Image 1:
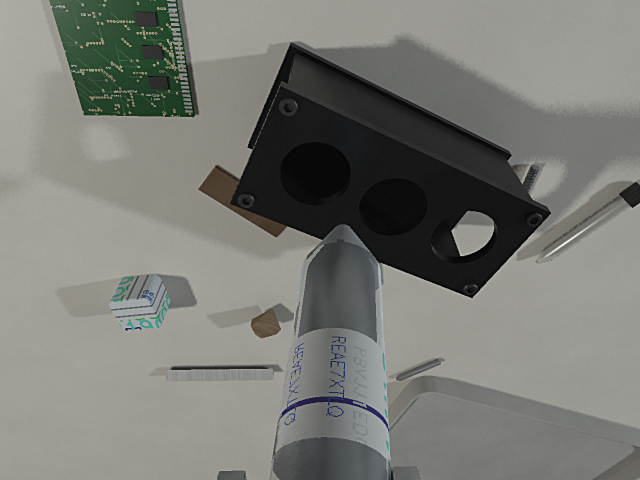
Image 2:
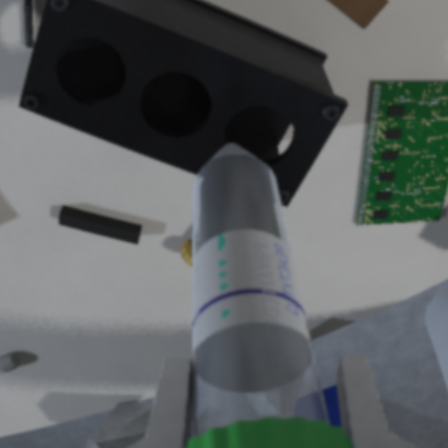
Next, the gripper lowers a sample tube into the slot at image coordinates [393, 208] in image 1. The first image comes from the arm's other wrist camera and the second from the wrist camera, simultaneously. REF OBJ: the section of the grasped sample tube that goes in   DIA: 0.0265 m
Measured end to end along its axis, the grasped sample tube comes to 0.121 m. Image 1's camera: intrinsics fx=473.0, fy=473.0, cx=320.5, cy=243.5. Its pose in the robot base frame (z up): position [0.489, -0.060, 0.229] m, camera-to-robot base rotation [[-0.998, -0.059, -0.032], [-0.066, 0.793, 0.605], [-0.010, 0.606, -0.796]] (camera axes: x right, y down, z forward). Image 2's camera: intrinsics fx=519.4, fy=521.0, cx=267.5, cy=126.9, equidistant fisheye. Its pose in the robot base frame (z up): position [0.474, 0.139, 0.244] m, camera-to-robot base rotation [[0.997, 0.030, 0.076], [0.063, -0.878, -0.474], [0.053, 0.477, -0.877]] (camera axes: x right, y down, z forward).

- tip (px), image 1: (342, 231)
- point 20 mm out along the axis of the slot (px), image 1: (398, 236)
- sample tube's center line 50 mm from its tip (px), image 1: (337, 333)
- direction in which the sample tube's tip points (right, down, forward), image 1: [0.07, -0.61, 0.79]
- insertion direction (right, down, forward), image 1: [0.01, -0.61, 0.80]
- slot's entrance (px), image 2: (175, 105)
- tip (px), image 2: (231, 151)
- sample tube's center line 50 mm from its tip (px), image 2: (240, 243)
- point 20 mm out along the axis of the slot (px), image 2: (169, 130)
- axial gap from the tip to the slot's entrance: 26 mm
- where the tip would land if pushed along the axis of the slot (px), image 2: (232, 118)
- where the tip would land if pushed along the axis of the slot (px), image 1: (341, 195)
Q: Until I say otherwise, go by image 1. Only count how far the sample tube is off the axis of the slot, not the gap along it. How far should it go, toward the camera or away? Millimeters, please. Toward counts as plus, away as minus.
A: -10 mm
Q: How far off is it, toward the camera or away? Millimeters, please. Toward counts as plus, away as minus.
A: +10 mm
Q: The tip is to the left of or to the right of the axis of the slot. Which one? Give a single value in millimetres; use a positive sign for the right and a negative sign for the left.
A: -21
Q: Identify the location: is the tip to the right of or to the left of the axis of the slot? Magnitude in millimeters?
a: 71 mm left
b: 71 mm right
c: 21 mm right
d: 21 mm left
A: d
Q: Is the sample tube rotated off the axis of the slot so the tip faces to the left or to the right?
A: right
